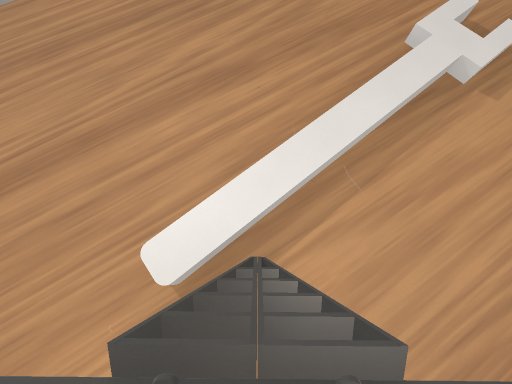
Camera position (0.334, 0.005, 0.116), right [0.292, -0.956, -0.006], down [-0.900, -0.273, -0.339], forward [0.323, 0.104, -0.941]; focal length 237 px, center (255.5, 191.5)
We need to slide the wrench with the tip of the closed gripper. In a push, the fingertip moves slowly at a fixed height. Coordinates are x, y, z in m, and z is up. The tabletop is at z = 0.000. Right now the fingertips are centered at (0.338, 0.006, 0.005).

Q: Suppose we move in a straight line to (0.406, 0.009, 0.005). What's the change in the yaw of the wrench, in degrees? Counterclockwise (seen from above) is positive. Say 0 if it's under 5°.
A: -13
